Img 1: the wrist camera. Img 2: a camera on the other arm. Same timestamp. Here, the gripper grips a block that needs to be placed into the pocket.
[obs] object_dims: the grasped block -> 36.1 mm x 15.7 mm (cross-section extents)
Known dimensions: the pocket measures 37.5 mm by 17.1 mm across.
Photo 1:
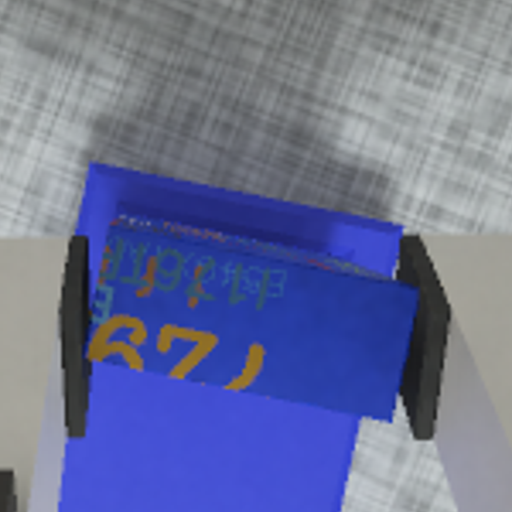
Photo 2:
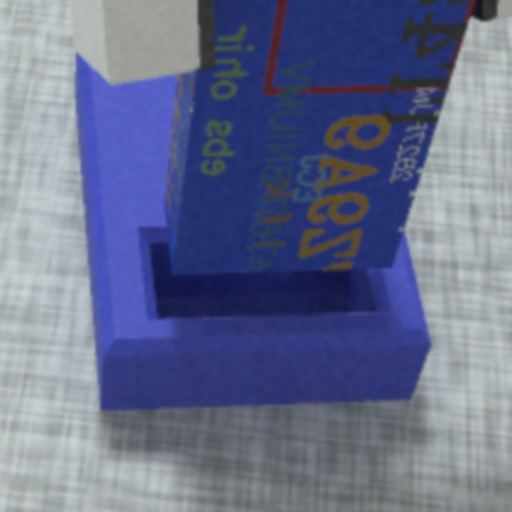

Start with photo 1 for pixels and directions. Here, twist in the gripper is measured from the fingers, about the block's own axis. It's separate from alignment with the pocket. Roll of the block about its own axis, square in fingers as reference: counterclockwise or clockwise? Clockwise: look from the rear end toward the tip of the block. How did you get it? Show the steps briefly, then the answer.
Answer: Across its tip, its midline runs from (211, 328) to (231, 235)
Square in the fingers, that would run from (221, 329) to (221, 234)
So it's rolled about 12° clockwise
Final answer: clockwise

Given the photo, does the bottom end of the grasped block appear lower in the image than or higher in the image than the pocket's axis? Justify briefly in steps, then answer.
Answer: Tip at (221, 282), pocket at (223, 283)
Gap along the axis ≈ 8.8 mm
Pushed straight in, it lands at (218, 277)
Its miss has a component of 5.9 px up in the image
Scale that way ≈ 5.78 px/mm
Offset = 5.9 / 5.78 = 1.0 mm
Final answer: higher

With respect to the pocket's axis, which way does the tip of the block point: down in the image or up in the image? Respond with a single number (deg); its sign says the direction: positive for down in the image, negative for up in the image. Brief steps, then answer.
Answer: Tip at (221, 282)
50 mm back along its center line: (245, 316)
If it were straight, that would be at (245, 315)
The difference has a component of 1.1 px down in the image
At about 8.27 px/mm, that's 1.1 / 8.27 = 0.1 mm
Its rear end leans asin(0.1 / 50) = 0° that way
Final answer: 0

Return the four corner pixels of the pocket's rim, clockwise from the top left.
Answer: (126, 213), (341, 257), (319, 354), (106, 309)

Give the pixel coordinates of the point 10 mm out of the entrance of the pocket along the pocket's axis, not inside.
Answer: (226, 288)

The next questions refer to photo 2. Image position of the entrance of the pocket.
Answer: (262, 269)

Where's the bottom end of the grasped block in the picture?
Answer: (276, 236)

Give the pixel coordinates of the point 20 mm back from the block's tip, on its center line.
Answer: (294, 145)

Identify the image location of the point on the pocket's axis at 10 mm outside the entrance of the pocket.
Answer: (270, 228)

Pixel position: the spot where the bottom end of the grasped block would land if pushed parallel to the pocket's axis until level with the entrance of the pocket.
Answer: (269, 272)

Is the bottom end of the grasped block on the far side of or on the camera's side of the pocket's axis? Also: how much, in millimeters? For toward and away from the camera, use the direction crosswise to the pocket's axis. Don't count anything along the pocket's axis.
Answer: 0.5 mm to the camera's side
